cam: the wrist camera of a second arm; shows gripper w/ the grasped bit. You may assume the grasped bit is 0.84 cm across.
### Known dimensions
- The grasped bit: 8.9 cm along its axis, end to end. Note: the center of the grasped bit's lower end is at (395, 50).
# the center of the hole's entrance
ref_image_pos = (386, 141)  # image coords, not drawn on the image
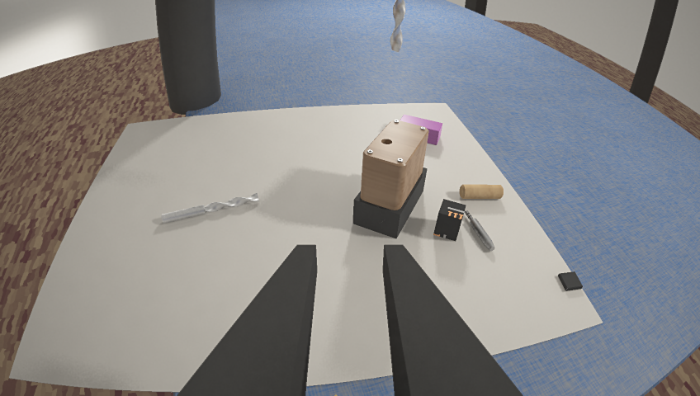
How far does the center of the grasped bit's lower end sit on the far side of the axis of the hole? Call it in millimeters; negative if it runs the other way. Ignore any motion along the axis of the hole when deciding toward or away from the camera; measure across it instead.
-4.3
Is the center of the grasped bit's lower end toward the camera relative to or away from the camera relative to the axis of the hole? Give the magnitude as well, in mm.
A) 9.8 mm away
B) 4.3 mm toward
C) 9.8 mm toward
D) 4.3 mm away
B
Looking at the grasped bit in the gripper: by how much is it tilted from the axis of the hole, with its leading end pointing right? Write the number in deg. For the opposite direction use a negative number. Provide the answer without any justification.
-1
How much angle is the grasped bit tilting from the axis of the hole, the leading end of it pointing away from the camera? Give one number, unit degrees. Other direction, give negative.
-2
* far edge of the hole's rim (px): (387, 138)
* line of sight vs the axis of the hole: 60°
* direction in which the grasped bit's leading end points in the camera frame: [-0.05, 0.80, 0.60]
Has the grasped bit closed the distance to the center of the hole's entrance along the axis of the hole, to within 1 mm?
no
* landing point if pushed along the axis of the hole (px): (387, 144)
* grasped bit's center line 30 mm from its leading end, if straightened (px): (398, 7)
